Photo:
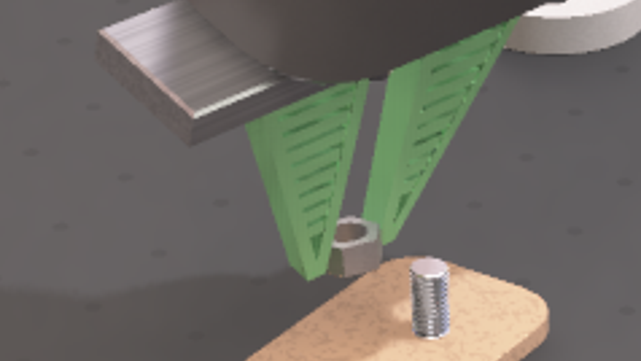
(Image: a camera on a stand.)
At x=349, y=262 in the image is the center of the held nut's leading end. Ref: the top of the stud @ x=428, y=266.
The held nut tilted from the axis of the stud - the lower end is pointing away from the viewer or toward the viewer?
toward
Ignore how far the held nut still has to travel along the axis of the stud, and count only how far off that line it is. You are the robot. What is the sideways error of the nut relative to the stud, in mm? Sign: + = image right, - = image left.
-12 mm
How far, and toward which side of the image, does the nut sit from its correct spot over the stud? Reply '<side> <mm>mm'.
left 12mm
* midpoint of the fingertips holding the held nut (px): x=342, y=252
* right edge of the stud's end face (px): x=447, y=266
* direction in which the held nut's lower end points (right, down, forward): [0.02, 0.84, 0.54]
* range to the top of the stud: 47.8 cm
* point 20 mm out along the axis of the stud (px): x=424, y=149
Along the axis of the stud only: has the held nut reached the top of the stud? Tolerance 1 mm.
yes
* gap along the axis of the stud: 1 mm
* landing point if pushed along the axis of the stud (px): x=349, y=266
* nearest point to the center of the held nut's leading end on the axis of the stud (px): x=428, y=263
